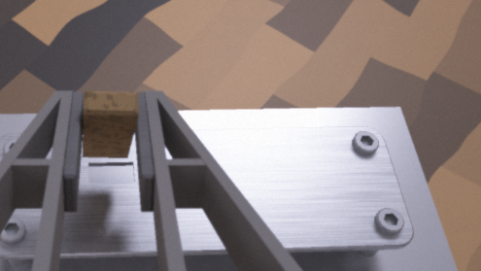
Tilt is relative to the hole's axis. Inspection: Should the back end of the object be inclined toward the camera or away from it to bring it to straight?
The back end should be inclined 13° away from the camera.
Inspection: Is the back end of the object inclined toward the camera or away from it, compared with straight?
The back end is inclined 13° toward the camera.
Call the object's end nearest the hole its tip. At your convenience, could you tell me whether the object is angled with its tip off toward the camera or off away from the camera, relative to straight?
Away
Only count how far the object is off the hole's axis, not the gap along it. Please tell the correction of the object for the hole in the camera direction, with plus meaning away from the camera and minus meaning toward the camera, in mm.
-0.9 mm
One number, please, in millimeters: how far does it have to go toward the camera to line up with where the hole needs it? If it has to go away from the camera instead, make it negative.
+0.9 mm
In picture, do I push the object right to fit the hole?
Yes
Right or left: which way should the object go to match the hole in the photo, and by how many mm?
Right, 1.6 mm
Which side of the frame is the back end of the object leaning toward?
Right
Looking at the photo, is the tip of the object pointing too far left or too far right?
It's pointing too far left.
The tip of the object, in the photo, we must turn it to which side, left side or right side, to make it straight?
right
